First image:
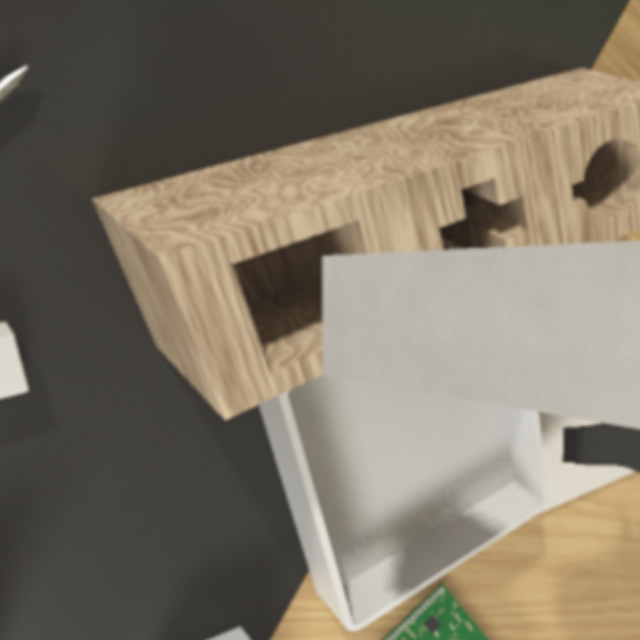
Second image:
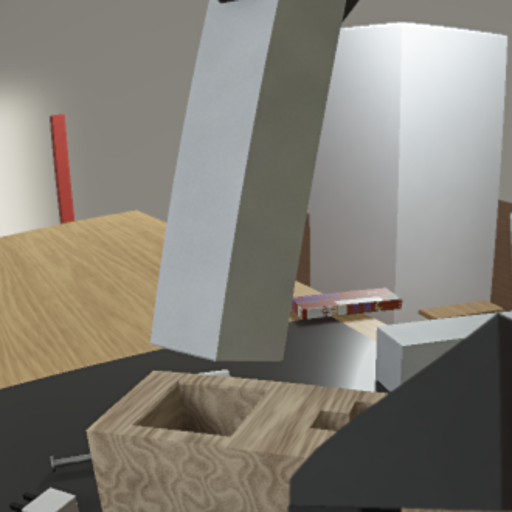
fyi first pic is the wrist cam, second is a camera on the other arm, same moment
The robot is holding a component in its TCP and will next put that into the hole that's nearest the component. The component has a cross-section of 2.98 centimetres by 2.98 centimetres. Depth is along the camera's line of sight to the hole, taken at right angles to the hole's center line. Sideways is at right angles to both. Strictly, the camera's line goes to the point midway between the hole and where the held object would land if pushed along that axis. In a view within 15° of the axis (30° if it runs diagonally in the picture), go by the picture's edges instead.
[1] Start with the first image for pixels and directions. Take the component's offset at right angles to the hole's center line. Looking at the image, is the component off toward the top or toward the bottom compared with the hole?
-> It's off toward the top of the image.
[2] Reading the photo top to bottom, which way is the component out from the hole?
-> Toward the top
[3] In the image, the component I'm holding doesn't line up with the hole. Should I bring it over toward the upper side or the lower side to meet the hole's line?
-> lower
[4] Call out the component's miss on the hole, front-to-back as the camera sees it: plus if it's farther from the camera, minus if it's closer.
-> +4.7 mm
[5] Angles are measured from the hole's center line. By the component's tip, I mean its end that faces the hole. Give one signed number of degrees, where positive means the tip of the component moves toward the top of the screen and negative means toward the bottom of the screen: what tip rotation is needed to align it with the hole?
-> 14
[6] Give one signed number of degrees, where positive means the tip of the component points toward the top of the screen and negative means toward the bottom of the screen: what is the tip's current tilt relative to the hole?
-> -14
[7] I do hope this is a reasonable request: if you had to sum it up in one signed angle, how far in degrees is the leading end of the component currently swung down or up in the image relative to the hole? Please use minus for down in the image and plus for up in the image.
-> -14°
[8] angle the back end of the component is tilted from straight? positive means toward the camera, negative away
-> +13°
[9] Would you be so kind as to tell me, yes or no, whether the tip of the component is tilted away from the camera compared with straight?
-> Yes
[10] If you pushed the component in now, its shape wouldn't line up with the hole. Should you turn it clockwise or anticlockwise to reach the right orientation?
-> Turn it anticlockwise.
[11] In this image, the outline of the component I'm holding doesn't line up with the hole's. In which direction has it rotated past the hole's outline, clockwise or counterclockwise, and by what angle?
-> Clockwise, 23°.
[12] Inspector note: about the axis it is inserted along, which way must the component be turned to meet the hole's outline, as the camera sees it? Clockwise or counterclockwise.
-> counterclockwise
